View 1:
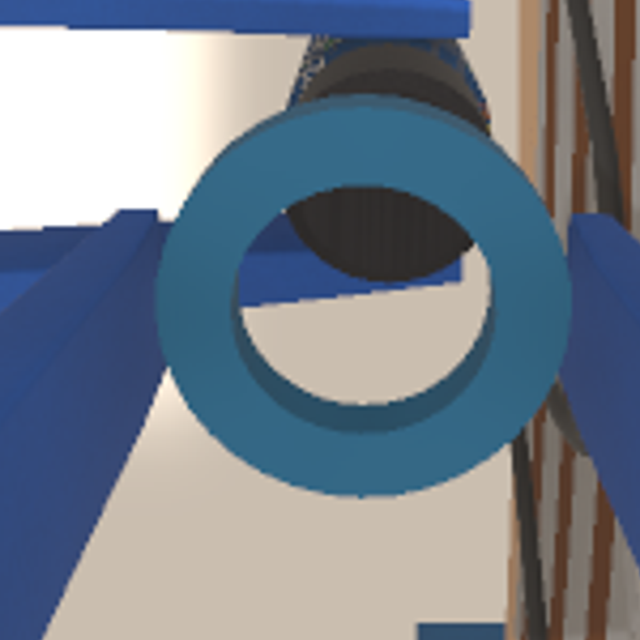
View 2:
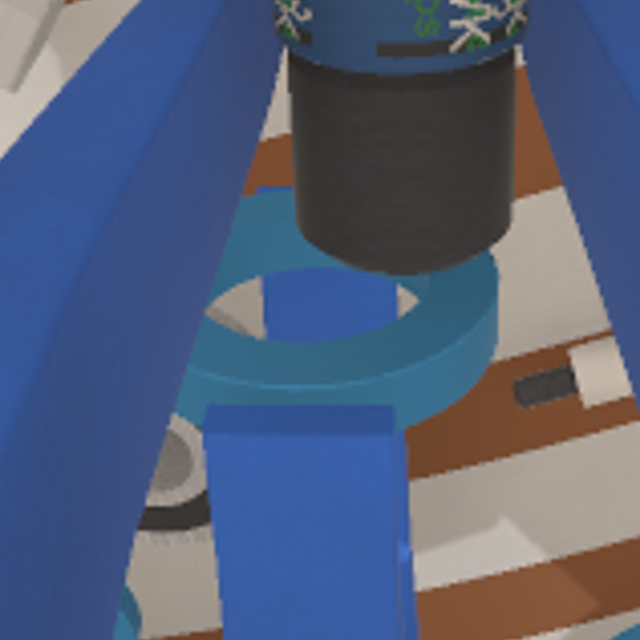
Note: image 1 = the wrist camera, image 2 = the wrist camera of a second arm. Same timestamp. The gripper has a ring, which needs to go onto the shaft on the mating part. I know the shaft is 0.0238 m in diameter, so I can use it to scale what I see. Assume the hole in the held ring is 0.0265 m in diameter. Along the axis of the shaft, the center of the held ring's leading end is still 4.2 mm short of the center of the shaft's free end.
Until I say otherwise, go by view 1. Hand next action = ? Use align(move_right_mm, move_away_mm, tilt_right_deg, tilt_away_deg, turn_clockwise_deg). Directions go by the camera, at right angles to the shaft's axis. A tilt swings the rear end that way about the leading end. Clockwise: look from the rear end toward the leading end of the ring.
align(2.9, -10.5, 0, 0, 0)
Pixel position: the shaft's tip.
[390, 182]
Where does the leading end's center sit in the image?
[363, 289]
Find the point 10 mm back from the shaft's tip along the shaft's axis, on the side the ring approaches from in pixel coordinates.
[391, 208]
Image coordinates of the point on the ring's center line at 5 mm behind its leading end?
[363, 306]
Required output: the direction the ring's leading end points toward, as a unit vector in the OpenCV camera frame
[0.02, -0.37, 0.93]
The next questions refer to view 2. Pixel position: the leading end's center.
[309, 273]
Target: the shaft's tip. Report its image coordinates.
[404, 228]
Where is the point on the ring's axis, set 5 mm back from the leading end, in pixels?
[311, 311]
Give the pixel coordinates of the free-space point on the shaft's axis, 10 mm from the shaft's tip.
[405, 303]
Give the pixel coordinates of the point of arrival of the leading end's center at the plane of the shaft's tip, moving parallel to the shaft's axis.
[307, 240]
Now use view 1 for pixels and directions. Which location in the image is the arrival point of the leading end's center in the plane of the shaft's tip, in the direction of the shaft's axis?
[364, 276]
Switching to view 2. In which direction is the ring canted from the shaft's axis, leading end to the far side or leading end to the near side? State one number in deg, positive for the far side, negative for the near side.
0
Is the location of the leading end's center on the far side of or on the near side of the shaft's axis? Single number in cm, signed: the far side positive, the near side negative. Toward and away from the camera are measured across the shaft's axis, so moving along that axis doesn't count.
-0.2
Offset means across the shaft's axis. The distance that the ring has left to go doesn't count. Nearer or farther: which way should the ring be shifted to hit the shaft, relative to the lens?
Farther
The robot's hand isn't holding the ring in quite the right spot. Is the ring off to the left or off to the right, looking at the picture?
It's off to the left.
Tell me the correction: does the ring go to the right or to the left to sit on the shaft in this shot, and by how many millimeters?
To the right, 11 millimeters
